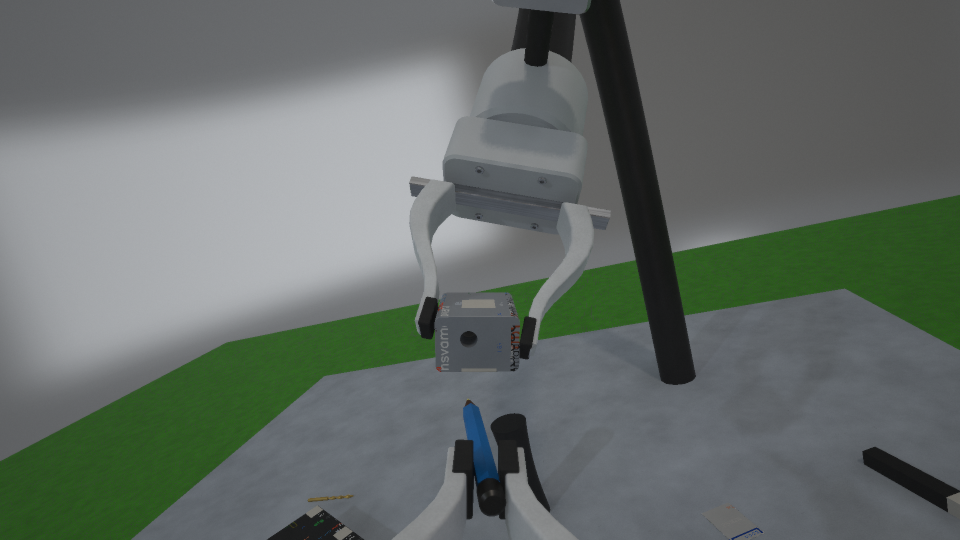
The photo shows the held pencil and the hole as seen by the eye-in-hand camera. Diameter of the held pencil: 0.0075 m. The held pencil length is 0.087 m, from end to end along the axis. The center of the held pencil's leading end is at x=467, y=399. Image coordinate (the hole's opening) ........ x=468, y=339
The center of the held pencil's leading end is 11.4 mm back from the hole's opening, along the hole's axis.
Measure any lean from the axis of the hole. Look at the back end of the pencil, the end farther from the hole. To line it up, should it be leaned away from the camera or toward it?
Away

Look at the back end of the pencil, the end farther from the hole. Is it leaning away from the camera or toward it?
Toward it

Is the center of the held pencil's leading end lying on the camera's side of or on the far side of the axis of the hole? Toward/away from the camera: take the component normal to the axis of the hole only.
far side

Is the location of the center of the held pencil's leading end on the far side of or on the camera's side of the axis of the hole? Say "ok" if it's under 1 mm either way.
far side

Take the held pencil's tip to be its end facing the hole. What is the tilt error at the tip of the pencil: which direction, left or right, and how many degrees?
Left, 5°

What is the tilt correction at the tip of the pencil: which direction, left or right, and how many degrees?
Right, 5°

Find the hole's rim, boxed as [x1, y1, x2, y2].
[460, 331, 477, 347]

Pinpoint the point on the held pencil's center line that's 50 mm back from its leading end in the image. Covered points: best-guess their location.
x=479, y=447

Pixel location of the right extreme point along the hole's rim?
x=477, y=339

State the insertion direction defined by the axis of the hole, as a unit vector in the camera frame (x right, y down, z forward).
[-0.01, -0.20, 0.98]

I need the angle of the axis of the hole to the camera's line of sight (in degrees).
20°

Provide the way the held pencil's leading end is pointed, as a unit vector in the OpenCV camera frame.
[-0.10, -0.07, 0.99]

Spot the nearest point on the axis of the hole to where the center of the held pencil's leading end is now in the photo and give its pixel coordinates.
x=468, y=348

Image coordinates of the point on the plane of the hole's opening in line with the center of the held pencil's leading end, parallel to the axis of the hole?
x=468, y=388

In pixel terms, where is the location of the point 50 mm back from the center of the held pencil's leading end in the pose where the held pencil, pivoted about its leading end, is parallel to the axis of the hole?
x=466, y=465
